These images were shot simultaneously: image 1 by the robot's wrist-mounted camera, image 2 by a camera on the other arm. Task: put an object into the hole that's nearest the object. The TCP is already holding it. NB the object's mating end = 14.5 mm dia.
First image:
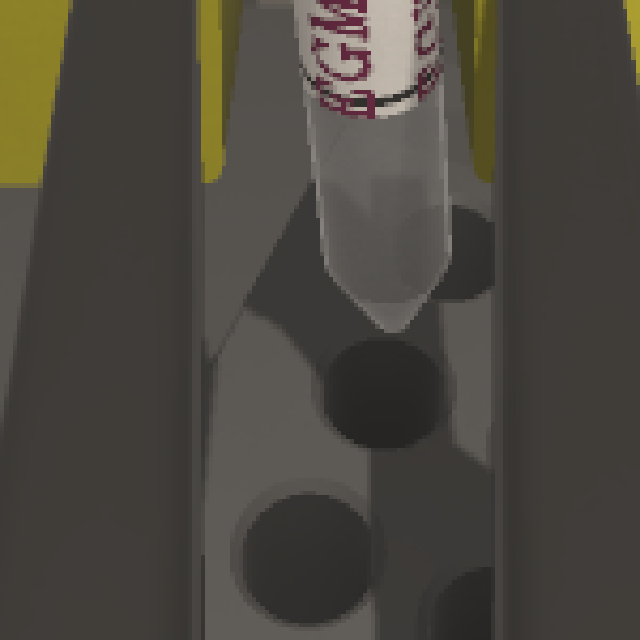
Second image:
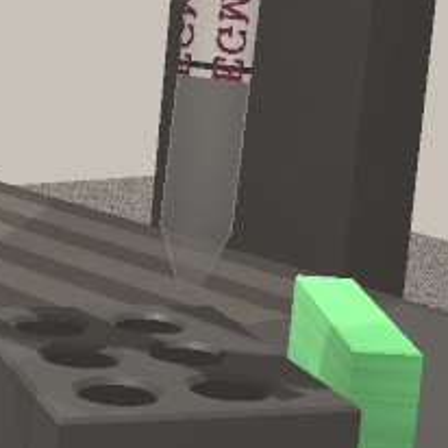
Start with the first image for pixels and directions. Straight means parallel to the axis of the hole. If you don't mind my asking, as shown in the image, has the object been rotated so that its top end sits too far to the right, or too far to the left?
Its top end sits 3.8° too far to the left.
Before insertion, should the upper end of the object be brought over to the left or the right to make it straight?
right
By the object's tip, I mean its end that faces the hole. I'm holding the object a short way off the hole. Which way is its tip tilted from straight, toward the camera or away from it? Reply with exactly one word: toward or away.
away
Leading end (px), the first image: (393, 319)
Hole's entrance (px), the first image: (383, 386)
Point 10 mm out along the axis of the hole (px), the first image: (384, 333)
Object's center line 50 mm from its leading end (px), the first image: (367, 16)
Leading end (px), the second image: (188, 291)
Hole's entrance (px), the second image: (186, 352)
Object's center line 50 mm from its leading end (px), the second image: (217, 43)
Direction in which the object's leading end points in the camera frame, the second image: [-0.12, 0.99, 0.05]
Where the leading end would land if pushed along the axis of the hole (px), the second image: (182, 353)
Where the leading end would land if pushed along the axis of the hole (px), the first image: (392, 387)
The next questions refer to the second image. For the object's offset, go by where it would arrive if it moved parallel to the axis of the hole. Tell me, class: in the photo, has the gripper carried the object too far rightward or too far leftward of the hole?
It has carried it too far leftward.
